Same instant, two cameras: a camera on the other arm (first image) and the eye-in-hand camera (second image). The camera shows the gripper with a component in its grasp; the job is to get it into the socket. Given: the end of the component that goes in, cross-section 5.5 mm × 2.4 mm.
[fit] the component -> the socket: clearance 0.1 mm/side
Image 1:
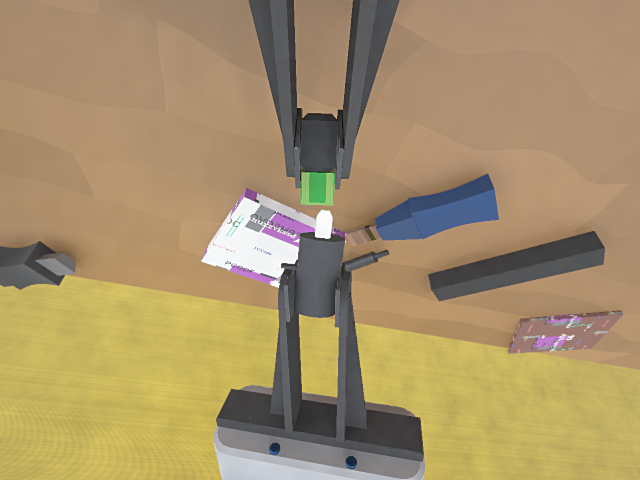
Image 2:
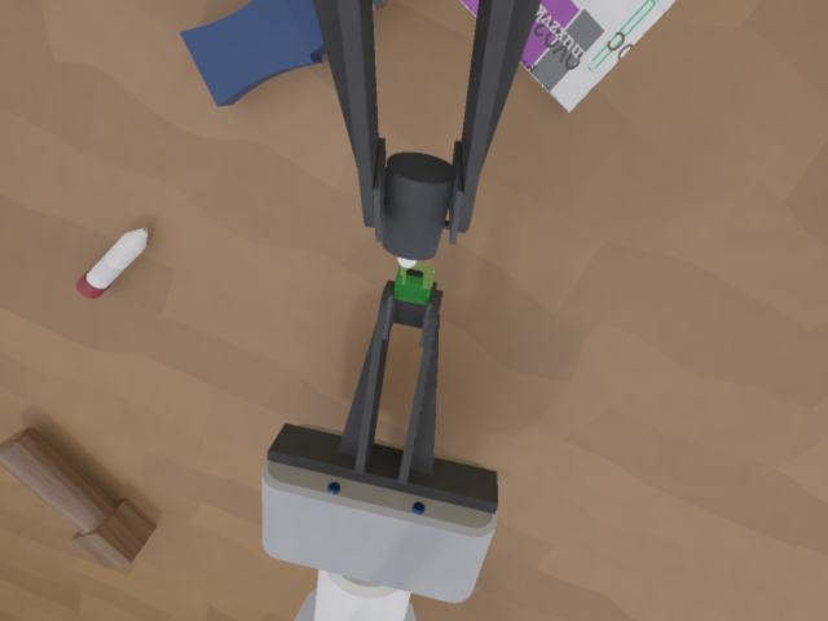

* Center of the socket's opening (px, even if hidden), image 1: x=317, y=201
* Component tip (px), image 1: x=325, y=210
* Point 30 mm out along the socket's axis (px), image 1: x=314, y=278
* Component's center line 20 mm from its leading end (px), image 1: x=319, y=263
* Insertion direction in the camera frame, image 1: [0.03, -0.91, -0.41]
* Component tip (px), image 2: x=406, y=265
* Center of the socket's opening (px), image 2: x=415, y=273
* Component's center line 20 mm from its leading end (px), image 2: x=413, y=223
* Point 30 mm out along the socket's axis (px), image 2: x=421, y=200
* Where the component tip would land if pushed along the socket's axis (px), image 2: x=405, y=271
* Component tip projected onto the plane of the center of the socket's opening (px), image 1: x=325, y=201
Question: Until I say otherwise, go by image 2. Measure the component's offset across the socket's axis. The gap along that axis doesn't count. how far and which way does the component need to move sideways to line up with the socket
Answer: 2.9 mm right
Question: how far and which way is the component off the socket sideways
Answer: 2.9 mm left
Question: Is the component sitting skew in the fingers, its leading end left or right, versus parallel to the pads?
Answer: Left
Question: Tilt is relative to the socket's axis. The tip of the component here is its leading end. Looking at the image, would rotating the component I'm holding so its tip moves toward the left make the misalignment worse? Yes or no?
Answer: Yes
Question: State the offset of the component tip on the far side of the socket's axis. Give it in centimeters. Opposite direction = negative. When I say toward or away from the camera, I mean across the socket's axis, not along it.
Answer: 0.03
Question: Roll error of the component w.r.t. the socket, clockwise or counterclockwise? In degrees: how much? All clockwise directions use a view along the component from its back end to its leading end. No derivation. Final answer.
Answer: 2.0° counterclockwise
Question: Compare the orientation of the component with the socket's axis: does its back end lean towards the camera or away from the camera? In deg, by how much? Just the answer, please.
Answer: 4.6° towards
